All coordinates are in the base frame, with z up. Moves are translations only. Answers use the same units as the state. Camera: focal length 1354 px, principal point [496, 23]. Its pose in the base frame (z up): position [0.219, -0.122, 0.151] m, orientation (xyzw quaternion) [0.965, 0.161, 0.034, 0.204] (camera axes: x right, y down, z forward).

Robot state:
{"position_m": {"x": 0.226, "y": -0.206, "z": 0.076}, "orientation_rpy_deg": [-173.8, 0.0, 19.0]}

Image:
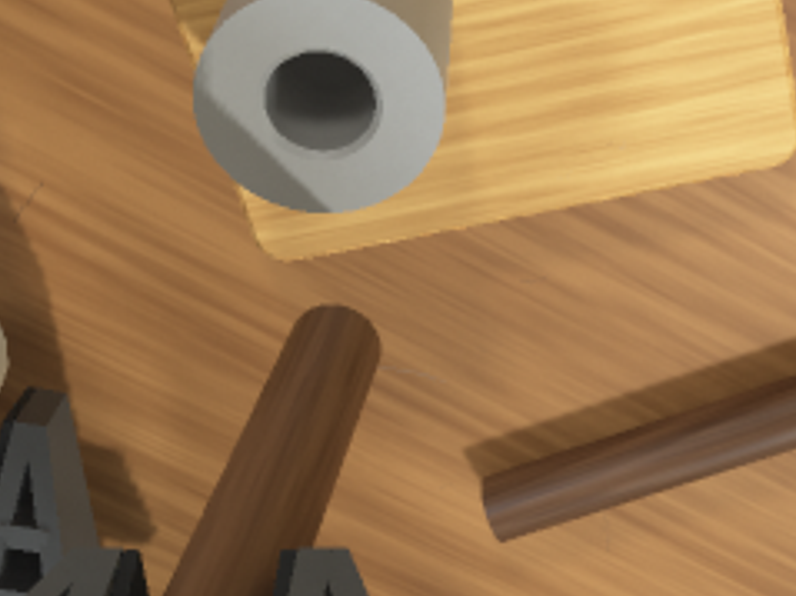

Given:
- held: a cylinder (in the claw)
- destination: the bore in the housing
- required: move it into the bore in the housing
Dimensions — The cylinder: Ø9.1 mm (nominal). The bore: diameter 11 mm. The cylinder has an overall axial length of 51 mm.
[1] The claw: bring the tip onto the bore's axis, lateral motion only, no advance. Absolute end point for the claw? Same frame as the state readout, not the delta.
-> {"x": 0.218, "y": -0.187, "z": 0.076}

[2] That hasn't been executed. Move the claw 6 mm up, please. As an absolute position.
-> {"x": 0.226, "y": -0.206, "z": 0.082}
